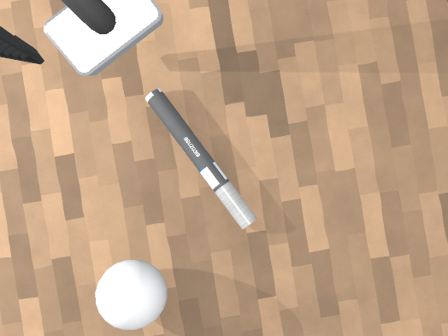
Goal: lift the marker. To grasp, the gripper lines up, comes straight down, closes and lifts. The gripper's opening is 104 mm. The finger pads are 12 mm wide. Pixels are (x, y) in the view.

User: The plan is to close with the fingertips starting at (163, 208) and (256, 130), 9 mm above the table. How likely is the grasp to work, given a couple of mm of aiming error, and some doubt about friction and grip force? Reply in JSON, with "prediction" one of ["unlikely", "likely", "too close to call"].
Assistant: {"prediction": "too close to call"}
